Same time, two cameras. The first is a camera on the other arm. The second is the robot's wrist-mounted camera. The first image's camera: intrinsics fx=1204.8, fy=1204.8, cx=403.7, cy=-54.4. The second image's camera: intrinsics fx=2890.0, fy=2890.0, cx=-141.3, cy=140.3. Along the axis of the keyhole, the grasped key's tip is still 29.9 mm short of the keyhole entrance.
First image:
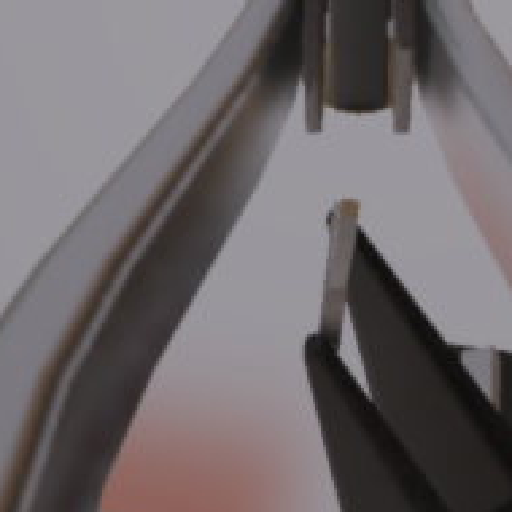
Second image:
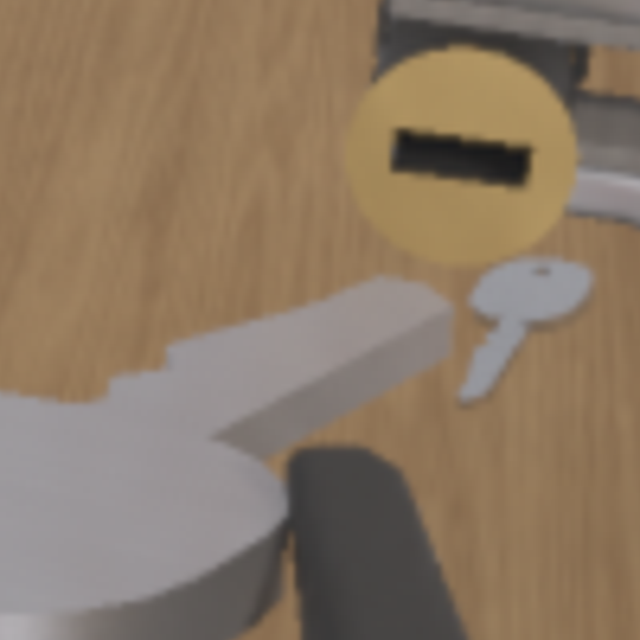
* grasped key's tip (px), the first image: (349,208)
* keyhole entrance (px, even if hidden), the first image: (358,70)
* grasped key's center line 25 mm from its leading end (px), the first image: (340,253)
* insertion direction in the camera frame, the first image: [0.03, -0.76, -0.65]
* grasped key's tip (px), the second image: (401,304)
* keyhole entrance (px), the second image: (460,158)
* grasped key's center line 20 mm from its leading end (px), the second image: (226,393)
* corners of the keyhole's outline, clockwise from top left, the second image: (394,126), (533,145), (527,190), (388,170)
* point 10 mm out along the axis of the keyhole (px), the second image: (451,208)
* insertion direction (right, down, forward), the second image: [0.25, -0.30, 0.92]
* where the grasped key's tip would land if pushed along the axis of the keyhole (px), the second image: (435,140)
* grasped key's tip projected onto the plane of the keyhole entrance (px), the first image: (350,60)
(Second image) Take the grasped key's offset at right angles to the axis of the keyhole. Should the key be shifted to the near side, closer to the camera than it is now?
No
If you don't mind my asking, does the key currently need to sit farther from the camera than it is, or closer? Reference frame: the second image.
farther
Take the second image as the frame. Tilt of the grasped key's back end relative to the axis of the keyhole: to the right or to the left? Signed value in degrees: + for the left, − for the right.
+21
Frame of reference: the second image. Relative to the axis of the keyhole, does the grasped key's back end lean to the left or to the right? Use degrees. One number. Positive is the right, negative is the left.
-21
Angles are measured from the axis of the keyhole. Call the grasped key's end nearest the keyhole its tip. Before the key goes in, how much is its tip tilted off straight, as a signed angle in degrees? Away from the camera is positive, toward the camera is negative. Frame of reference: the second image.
+2°
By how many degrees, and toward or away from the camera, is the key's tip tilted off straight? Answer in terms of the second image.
2 degrees, away from the camera.
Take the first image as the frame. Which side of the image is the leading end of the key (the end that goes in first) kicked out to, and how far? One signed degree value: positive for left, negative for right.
-3°
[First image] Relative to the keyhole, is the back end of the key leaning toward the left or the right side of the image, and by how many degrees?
Toward the left side, 3 degrees
